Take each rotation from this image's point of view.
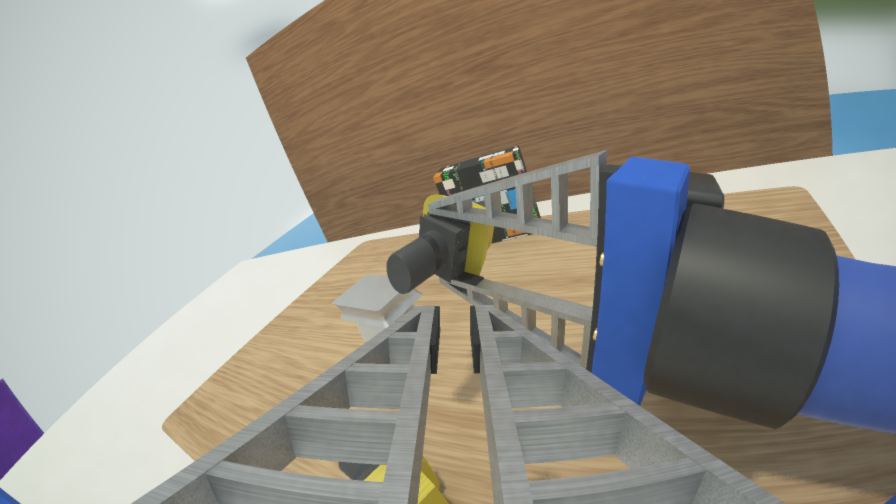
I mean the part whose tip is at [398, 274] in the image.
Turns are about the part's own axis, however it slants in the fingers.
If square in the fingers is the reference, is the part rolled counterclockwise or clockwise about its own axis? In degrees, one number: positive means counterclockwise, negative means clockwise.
-15
